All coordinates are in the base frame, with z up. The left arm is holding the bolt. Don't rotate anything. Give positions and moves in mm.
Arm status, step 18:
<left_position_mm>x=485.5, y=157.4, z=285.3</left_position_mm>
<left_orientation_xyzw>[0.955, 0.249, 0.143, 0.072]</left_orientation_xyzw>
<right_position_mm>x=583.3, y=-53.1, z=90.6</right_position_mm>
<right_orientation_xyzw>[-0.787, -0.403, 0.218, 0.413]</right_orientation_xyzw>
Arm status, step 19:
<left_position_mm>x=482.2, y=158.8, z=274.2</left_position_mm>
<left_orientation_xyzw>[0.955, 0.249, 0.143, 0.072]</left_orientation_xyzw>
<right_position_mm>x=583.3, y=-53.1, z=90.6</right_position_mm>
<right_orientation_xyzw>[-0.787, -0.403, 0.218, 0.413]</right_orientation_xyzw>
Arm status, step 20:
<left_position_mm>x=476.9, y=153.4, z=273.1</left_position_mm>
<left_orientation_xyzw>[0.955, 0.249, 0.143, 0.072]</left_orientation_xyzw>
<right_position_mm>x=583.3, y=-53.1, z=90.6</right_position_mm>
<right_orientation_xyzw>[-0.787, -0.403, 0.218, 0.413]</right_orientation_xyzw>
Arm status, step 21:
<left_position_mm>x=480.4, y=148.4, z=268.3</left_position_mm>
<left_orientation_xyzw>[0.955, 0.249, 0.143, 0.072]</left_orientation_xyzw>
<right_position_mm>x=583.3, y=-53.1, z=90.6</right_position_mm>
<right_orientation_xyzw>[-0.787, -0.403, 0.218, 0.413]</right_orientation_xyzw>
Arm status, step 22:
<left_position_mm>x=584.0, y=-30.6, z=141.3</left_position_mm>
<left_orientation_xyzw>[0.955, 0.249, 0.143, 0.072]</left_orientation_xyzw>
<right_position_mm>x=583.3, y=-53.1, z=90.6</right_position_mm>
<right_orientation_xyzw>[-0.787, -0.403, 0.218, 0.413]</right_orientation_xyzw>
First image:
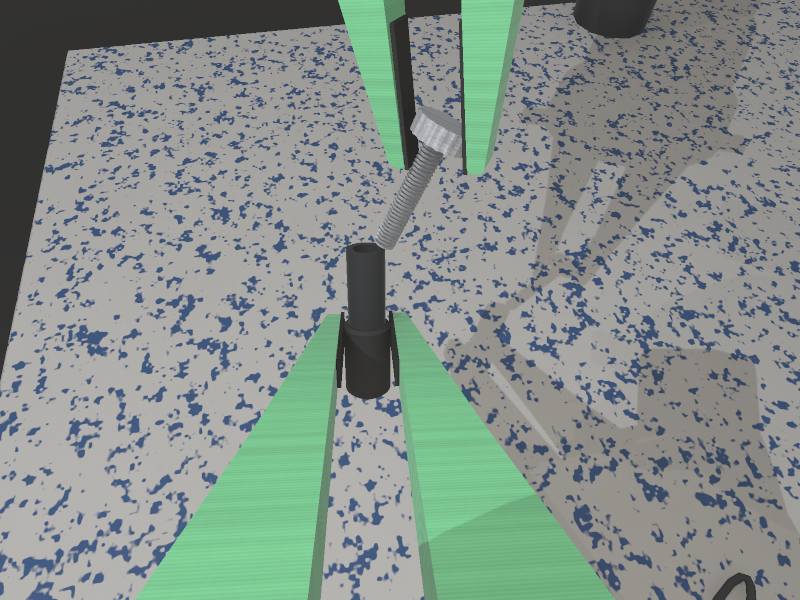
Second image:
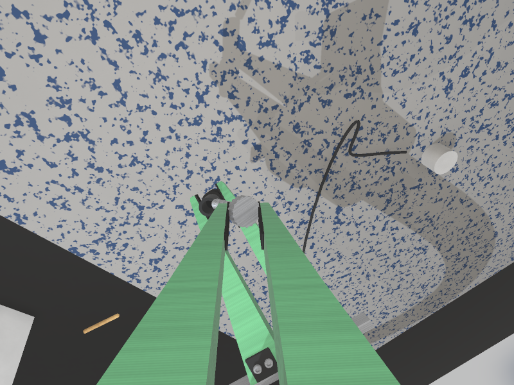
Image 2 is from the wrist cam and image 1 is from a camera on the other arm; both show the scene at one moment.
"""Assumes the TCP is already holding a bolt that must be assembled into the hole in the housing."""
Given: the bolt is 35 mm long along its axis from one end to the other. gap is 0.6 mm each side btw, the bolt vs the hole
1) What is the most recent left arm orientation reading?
[0.955, 0.249, 0.143, 0.072]
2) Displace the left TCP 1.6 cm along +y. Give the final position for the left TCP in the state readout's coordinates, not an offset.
x=584.0, y=-14.6, z=141.3
